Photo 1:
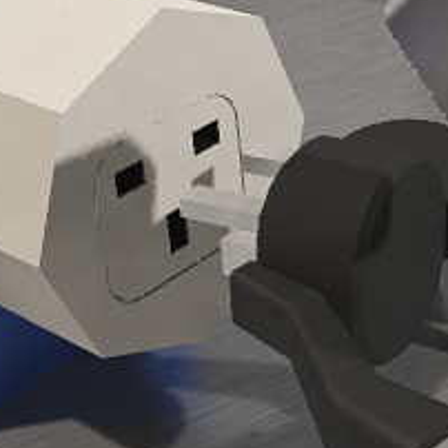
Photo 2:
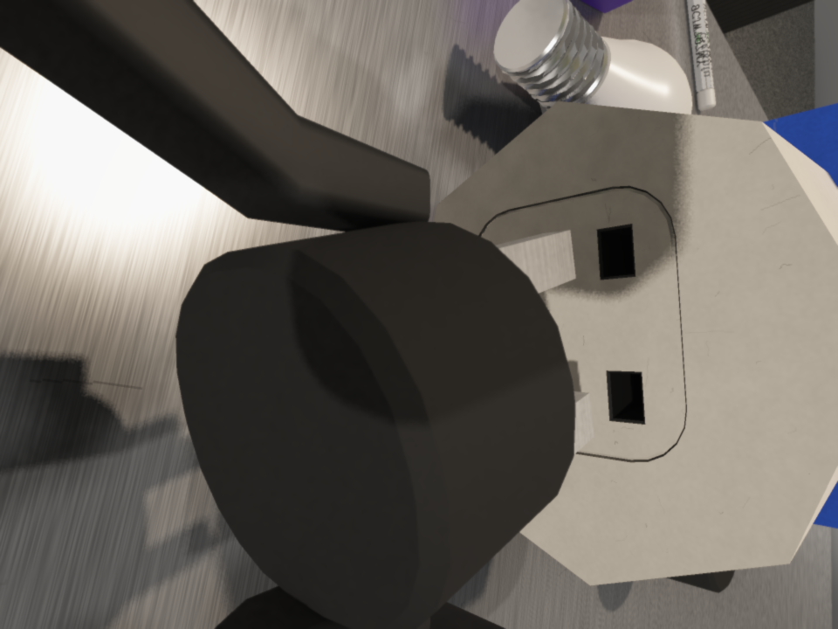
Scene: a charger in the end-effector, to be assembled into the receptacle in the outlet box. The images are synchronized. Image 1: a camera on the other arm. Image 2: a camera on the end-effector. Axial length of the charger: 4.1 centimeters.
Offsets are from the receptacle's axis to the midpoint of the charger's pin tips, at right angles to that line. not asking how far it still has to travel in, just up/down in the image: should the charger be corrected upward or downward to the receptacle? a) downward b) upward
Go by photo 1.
b

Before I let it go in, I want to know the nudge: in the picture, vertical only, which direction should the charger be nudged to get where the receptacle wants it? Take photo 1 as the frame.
Up

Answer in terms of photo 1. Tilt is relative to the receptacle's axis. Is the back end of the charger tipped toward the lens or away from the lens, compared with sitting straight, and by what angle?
Away from the lens, 8°

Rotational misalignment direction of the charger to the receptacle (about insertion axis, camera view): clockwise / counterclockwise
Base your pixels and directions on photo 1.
clockwise

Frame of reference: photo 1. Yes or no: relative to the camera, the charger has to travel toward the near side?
Yes

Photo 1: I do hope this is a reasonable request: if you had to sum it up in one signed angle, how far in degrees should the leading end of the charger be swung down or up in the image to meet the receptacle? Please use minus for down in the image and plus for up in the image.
+7°

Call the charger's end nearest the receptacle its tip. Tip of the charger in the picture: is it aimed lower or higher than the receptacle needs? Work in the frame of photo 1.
lower
